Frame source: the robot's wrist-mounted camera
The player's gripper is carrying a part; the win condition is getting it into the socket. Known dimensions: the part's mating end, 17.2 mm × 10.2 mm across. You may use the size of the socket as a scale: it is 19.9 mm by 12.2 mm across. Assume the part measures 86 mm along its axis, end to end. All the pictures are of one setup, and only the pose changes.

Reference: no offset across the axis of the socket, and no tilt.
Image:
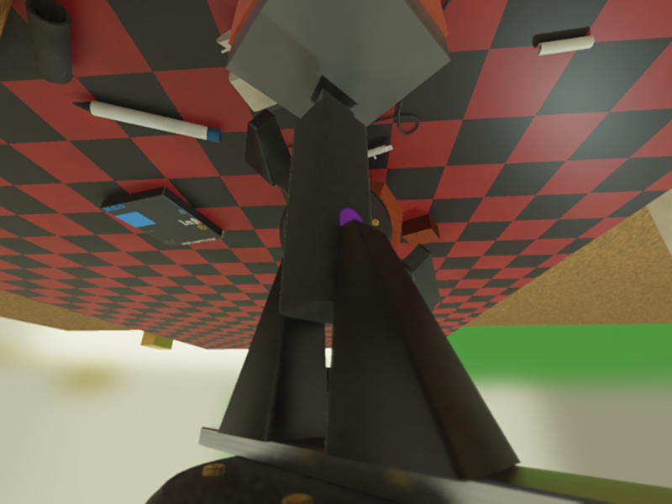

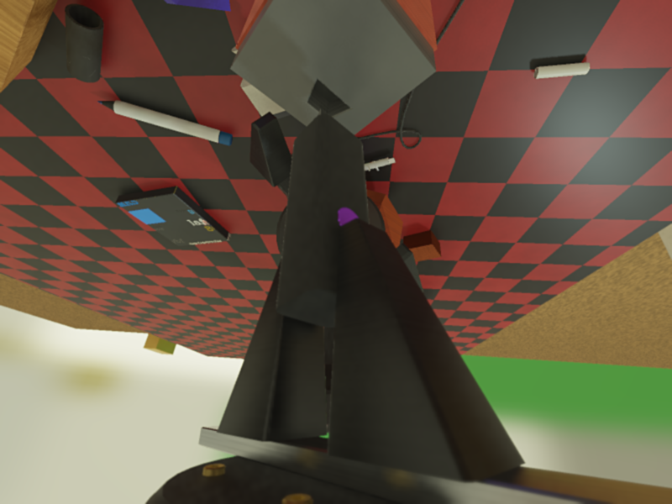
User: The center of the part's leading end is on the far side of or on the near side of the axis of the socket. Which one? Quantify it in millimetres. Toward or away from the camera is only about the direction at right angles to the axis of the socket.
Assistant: Far side, 2.5 mm
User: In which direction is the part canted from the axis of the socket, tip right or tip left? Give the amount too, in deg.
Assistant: Left, 4°
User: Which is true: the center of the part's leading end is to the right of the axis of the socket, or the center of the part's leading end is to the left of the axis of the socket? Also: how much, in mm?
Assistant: Right, 2.7 mm

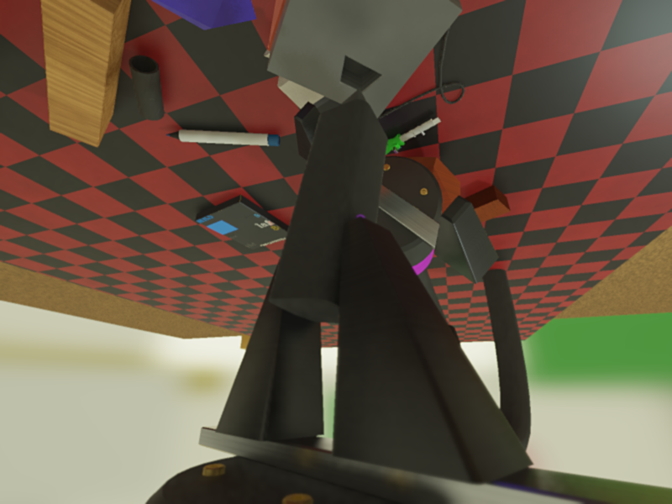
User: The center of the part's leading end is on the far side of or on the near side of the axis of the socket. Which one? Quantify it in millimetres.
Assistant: Near side, 6.2 mm
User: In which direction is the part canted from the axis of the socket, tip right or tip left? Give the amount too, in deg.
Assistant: Right, 9°
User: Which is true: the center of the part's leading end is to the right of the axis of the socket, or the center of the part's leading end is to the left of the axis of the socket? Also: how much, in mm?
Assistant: Left, 0.2 mm

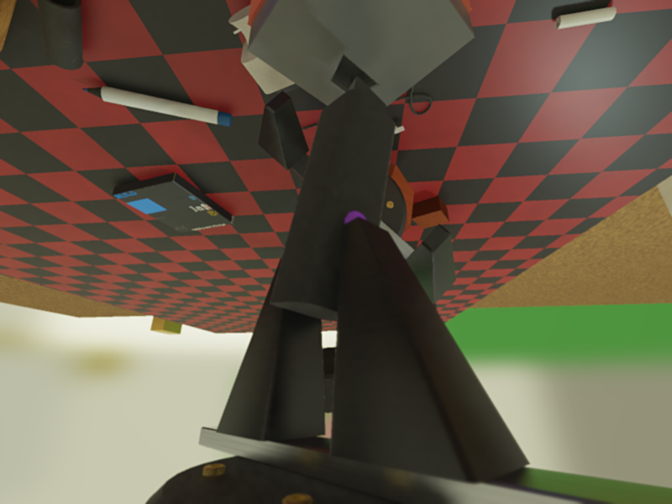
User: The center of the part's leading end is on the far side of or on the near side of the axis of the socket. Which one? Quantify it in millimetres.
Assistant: Near side, 2.7 mm
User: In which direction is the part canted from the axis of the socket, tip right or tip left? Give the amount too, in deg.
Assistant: Right, 12°
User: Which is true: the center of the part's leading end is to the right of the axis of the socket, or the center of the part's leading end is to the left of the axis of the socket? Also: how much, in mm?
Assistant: Right, 4.6 mm

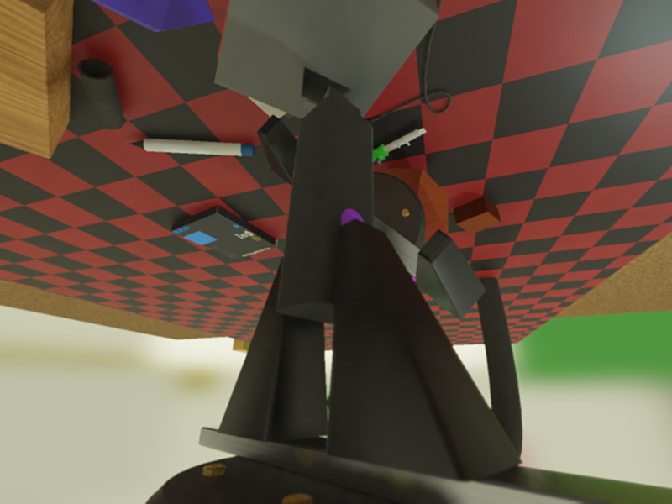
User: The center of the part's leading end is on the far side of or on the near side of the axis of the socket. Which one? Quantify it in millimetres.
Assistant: Far side, 3.6 mm
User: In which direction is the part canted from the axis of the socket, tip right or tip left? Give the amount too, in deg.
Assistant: Right, 2°
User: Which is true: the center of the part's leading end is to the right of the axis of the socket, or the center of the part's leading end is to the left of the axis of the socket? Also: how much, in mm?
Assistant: Right, 6.6 mm

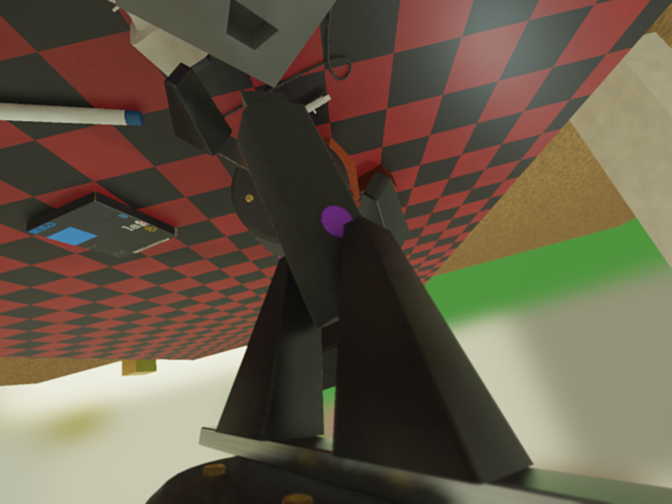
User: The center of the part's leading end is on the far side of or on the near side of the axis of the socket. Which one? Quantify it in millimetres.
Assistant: Far side, 10.7 mm
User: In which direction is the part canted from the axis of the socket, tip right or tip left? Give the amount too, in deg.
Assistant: Left, 10°
